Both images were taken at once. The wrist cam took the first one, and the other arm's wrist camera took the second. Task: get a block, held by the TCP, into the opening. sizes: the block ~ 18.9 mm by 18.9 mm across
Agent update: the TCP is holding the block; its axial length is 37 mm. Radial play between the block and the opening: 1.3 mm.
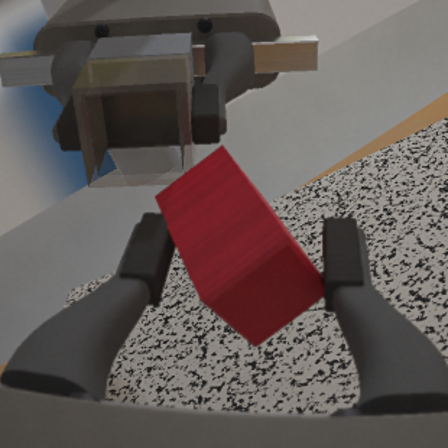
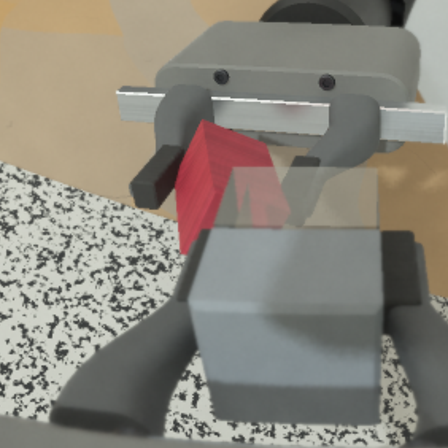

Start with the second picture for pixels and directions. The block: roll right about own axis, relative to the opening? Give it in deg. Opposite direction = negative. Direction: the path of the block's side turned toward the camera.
30

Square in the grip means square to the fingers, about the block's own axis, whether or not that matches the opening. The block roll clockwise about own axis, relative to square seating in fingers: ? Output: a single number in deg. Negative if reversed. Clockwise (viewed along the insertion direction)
-30

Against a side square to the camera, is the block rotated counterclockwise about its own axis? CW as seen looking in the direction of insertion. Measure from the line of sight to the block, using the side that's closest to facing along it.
yes

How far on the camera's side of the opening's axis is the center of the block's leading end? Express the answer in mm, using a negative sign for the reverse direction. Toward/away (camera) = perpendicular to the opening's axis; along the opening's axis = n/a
-14

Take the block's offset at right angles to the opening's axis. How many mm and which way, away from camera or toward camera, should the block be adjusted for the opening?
14 mm toward the camera.

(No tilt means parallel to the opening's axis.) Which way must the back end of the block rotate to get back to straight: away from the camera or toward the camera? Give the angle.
Toward the camera, 5°

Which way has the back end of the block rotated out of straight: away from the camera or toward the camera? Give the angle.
Away from the camera, 5°
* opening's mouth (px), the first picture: (134, 137)
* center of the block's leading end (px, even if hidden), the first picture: (209, 195)
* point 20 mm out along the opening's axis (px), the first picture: (124, 182)
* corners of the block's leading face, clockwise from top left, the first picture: (159, 194), (220, 147), (257, 195), (200, 238)
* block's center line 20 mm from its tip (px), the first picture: (240, 245)
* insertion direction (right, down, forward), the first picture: [-0.14, -0.43, 0.89]
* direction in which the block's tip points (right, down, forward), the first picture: [-0.42, -0.40, 0.82]
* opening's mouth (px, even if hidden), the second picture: (307, 226)
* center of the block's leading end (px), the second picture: (235, 235)
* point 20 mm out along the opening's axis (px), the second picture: (314, 175)
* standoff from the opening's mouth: 11 mm
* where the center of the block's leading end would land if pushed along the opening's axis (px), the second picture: (227, 265)
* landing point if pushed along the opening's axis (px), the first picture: (209, 171)

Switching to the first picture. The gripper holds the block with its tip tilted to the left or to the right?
The tip is tilted to the left.

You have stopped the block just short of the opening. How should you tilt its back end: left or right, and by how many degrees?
Left, 17°
